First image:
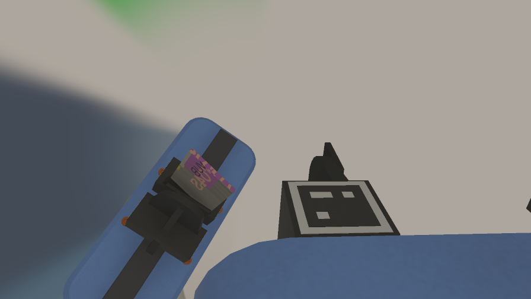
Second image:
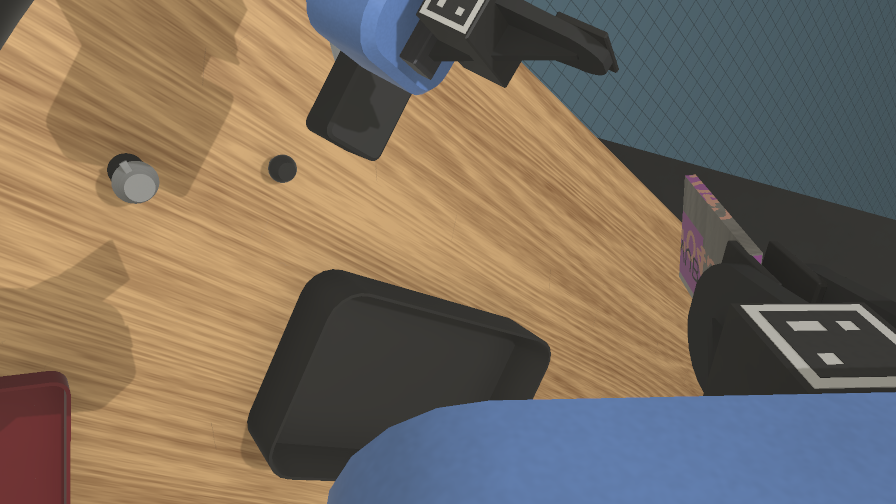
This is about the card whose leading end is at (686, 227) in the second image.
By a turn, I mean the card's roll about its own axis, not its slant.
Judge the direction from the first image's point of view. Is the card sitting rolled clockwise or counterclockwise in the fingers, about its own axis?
clockwise

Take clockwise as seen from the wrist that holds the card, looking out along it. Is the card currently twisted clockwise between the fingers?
no
